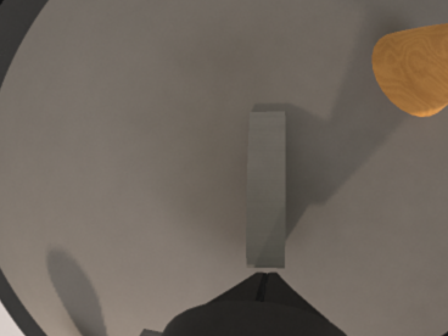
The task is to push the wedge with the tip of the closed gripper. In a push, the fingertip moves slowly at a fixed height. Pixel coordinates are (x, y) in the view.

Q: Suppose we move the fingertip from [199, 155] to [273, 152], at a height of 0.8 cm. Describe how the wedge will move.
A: It slides, and turns clockwise by about 30° (seen from above).
